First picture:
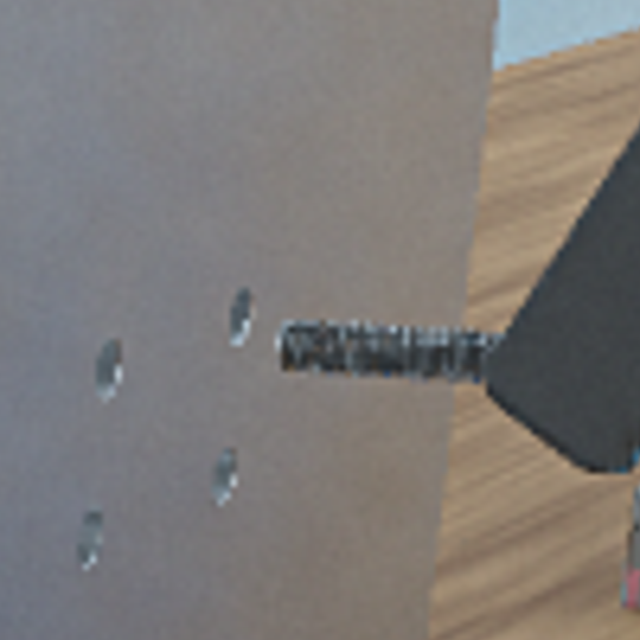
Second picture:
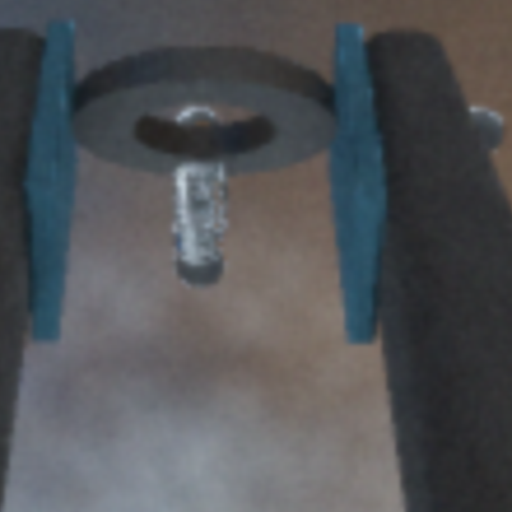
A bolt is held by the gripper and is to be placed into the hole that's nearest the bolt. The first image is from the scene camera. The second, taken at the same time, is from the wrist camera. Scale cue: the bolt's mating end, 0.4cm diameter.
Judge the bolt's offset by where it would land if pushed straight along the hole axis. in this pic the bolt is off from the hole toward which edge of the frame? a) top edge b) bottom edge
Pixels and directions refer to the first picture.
a
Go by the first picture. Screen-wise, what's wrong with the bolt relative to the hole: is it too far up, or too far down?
It's too far up on the screen.
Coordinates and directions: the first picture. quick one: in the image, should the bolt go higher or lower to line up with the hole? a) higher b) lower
b
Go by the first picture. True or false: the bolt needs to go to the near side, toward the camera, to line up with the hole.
False
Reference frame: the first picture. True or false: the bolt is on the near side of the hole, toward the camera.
True
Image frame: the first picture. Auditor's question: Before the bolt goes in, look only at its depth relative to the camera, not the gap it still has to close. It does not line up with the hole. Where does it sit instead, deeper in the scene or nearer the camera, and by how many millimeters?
Nearer the camera, 0.7 mm
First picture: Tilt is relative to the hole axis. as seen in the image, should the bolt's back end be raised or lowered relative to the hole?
it should be lowered.
